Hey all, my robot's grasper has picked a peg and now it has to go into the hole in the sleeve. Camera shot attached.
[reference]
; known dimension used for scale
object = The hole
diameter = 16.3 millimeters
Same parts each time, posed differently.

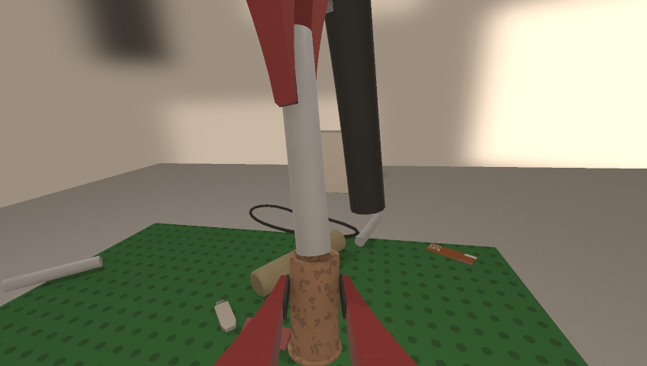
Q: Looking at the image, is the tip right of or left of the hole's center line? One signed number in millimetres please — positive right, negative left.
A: -0.3
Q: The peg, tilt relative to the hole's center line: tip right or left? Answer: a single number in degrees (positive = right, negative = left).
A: 5
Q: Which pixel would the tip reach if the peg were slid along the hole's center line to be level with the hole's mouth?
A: (313, 256)

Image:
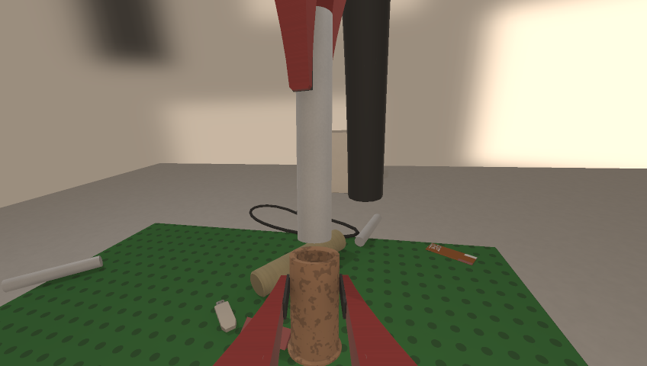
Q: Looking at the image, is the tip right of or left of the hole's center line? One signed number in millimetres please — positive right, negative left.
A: 0.0
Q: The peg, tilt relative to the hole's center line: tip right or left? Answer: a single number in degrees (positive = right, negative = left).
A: 0
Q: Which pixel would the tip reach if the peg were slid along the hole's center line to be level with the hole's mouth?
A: (314, 254)

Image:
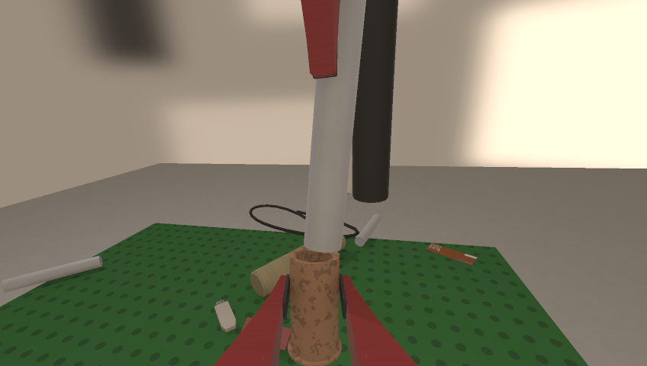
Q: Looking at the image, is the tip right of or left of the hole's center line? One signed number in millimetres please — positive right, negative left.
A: 3.4
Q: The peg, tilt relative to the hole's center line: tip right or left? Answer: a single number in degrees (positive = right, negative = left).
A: -5
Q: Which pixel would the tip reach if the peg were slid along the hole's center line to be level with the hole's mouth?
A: (322, 265)

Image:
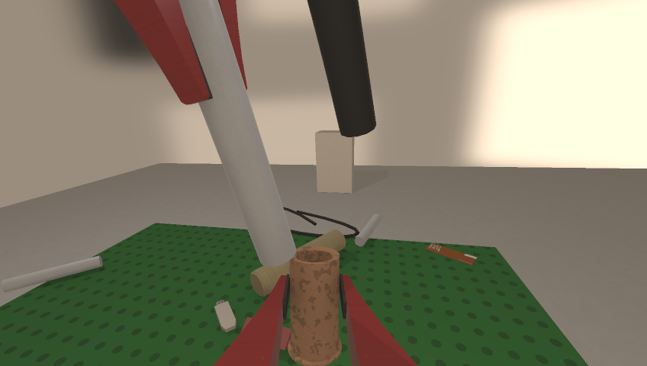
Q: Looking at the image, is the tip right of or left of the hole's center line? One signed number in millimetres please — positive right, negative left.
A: -15.3
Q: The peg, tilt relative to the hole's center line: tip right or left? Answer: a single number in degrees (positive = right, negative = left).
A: 14
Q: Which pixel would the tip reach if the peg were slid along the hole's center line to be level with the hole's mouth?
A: (278, 264)

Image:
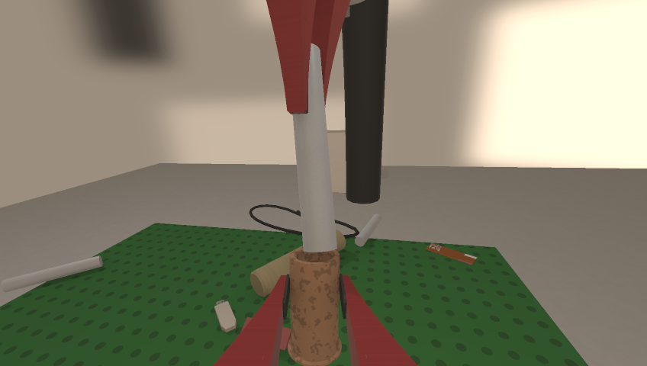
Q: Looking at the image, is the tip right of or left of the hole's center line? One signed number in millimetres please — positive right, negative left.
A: 2.6
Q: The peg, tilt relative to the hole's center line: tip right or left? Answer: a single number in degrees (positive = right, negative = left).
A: 5
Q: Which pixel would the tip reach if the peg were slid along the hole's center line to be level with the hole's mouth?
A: (320, 255)

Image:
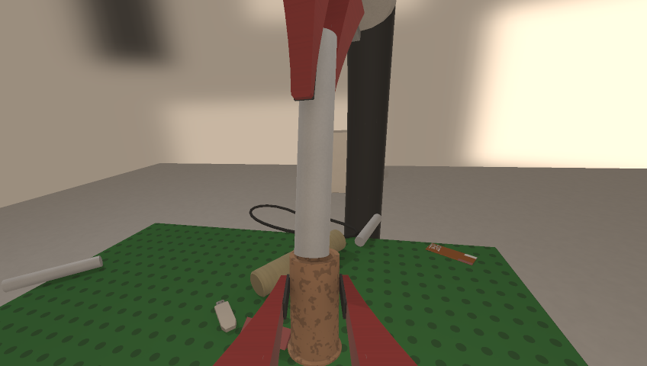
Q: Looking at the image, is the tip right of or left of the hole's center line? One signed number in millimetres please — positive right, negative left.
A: -1.2
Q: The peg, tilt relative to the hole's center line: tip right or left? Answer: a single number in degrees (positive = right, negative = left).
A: -2
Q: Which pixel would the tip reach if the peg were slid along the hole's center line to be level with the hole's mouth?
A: (311, 258)
